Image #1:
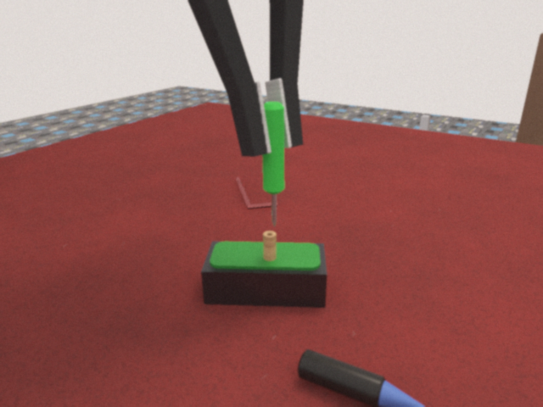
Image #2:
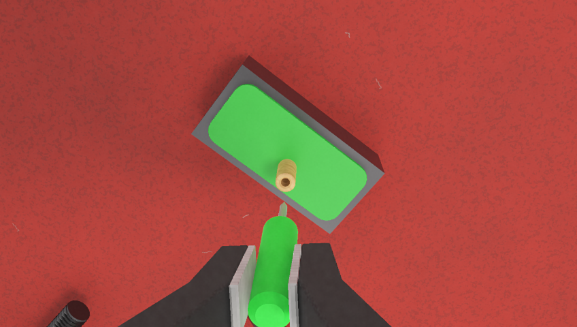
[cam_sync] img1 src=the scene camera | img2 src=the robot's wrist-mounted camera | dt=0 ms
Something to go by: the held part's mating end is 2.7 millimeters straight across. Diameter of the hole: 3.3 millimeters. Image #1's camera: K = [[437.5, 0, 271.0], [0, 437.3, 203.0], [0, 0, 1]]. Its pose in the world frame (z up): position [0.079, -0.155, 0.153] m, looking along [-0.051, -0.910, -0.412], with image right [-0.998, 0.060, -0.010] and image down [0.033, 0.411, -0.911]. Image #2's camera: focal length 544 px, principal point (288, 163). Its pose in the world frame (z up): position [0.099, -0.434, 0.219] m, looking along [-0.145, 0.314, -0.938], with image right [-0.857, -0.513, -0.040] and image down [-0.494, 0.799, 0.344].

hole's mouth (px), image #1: (269, 233)
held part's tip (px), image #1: (274, 227)
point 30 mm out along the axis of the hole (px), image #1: (268, 182)
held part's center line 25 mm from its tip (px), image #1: (273, 183)
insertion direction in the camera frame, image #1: [0.01, 0.91, 0.41]
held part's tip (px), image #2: (284, 202)
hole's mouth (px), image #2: (285, 182)
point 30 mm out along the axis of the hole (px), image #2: (280, 220)
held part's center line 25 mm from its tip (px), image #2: (279, 235)
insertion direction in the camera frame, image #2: [0.04, -0.34, 0.94]
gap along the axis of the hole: 6.2 mm
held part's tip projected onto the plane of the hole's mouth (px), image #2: (284, 195)
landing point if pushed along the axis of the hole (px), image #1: (274, 237)
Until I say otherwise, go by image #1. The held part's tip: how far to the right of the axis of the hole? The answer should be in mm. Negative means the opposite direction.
+2.6
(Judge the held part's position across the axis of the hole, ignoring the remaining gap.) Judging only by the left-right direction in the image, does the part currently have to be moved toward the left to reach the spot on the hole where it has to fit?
Yes
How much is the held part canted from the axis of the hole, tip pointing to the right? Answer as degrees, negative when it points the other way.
0
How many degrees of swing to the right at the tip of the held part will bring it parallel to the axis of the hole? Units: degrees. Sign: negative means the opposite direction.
0
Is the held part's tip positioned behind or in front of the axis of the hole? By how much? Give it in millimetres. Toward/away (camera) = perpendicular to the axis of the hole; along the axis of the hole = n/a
4.1 mm in front
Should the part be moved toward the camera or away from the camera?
away from the camera
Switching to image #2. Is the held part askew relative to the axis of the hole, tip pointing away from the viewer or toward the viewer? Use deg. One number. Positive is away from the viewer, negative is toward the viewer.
0
